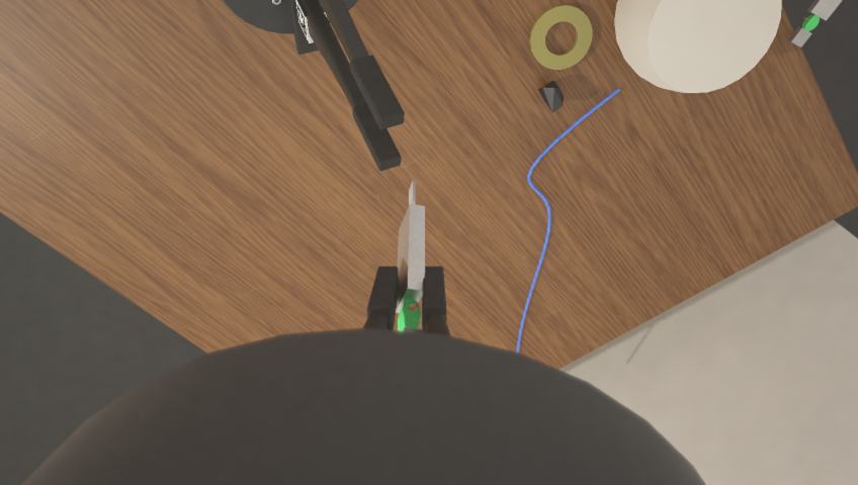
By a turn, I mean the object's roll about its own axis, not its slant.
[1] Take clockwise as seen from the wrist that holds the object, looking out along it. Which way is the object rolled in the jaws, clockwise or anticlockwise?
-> Clockwise
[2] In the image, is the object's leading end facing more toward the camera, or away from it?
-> Away
